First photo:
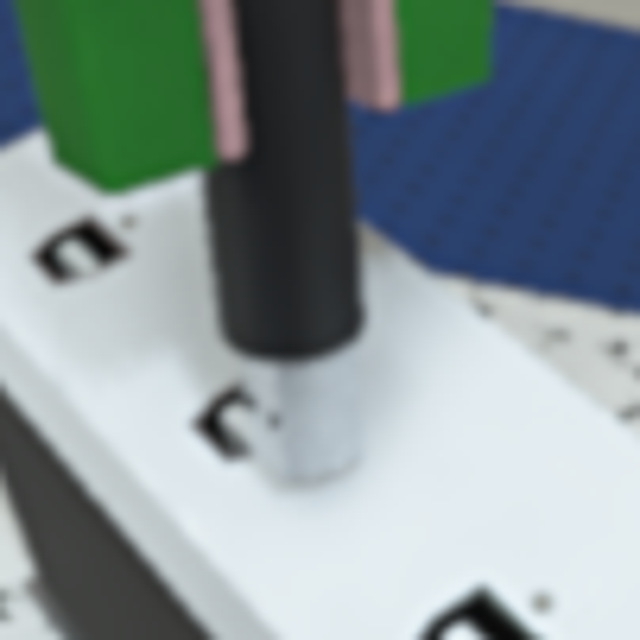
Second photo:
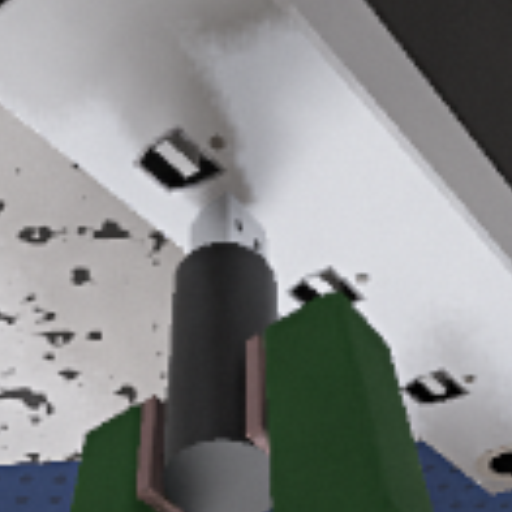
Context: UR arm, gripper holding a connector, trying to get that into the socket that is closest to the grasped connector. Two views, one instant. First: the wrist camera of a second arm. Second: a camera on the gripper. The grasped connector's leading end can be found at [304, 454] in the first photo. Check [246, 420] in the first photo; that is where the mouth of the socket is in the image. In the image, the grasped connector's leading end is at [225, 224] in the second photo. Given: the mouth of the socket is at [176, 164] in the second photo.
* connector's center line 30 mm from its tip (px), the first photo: [272, 129]
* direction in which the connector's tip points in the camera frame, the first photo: [0.10, 0.91, 0.40]
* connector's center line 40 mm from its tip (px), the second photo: [224, 448]
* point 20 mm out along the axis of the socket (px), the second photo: [164, 293]
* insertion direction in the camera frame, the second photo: [0.04, -0.88, 0.48]
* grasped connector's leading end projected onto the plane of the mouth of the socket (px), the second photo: [226, 206]
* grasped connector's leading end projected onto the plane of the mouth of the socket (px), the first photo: [310, 479]
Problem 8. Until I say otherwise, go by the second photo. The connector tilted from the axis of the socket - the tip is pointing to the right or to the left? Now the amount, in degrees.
left, 1 deg
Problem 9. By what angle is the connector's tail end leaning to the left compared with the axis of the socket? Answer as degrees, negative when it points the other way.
-1
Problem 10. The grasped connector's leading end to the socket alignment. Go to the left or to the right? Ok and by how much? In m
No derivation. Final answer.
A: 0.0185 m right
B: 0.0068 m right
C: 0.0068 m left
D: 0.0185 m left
C
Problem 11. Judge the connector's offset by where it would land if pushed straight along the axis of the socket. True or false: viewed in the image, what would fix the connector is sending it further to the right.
False
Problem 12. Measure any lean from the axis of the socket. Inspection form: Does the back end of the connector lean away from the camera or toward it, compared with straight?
The back end leans 16° toward the camera.
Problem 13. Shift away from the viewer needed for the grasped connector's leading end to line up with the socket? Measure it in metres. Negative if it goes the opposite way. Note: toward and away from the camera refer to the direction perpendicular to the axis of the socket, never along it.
-0.0071
